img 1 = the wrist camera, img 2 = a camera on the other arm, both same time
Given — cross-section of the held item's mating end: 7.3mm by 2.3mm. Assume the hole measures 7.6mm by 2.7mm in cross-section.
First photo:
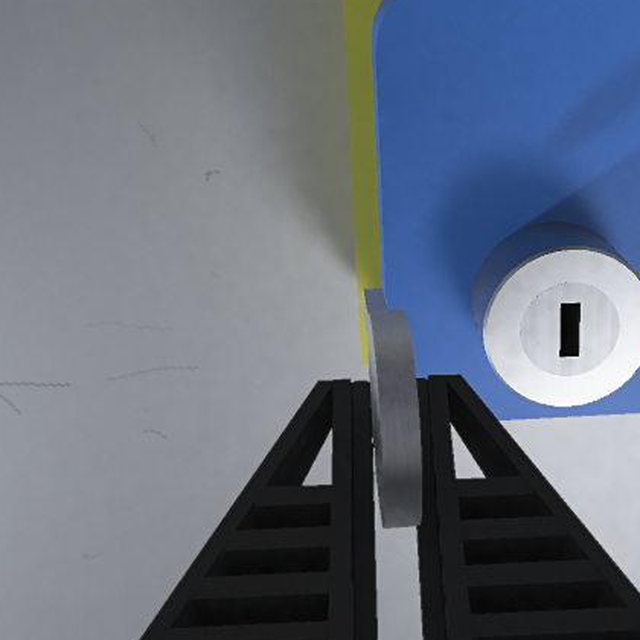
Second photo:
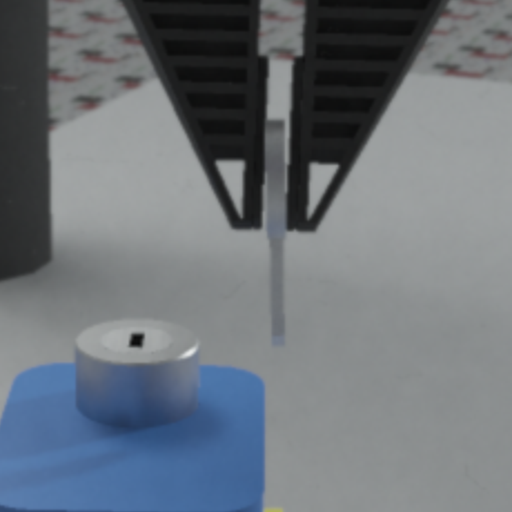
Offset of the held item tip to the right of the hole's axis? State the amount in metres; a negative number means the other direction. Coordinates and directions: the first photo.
-0.0231
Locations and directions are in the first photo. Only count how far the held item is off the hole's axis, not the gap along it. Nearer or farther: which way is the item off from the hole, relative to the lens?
Nearer
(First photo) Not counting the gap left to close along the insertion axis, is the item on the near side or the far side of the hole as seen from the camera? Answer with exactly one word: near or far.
near
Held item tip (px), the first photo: (372, 307)
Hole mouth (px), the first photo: (569, 330)
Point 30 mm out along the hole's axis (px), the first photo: (636, 439)
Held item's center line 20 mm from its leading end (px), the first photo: (384, 372)
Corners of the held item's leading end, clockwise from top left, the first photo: (363, 300), (381, 299), (382, 315), (363, 316)
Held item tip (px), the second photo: (278, 343)
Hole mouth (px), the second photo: (136, 340)
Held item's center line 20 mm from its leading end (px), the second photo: (276, 236)
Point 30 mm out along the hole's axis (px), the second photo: (135, 181)
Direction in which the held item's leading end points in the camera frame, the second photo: [0.05, 0.89, 0.44]
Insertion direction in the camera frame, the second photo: [0.01, 0.89, 0.45]
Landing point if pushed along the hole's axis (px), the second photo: (277, 353)
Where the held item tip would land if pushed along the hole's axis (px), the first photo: (372, 302)
